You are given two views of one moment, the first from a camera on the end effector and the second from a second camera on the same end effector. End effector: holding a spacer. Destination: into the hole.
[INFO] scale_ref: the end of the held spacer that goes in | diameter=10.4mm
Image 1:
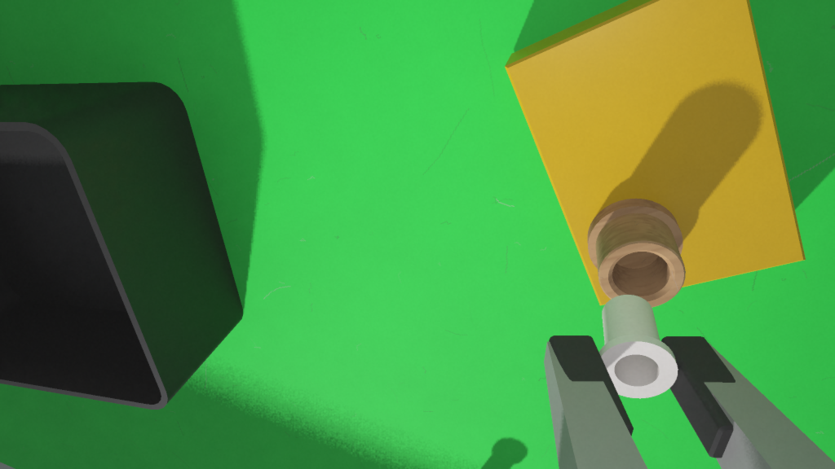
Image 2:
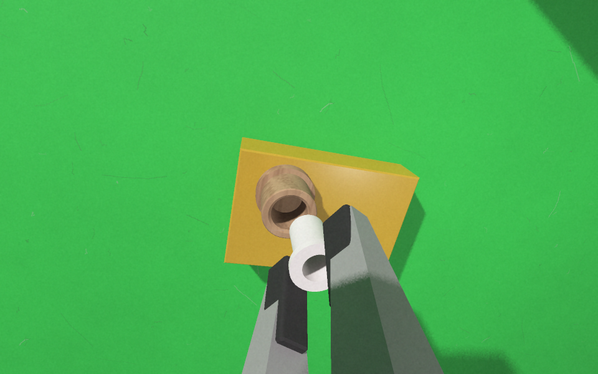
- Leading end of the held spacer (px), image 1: x=627, y=314
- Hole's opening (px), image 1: x=641, y=276
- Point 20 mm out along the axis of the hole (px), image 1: x=652, y=328
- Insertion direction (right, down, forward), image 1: [0.25, -0.47, 0.85]
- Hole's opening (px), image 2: x=289, y=214
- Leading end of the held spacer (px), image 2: x=306, y=230
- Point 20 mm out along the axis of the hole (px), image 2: x=296, y=247
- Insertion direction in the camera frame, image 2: [-0.13, -0.38, 0.92]
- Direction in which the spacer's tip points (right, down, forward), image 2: [-0.13, -0.38, 0.92]
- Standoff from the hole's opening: 17.0 mm
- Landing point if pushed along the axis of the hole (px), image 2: x=299, y=205
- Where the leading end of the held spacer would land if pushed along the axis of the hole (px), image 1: x=620, y=272
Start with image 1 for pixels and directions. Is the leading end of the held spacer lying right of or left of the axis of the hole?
Left
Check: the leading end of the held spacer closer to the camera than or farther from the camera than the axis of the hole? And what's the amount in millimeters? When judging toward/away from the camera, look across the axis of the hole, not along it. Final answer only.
Closer, 2.0 mm
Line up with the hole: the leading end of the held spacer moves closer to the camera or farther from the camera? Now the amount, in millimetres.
Farther, 2.0 mm
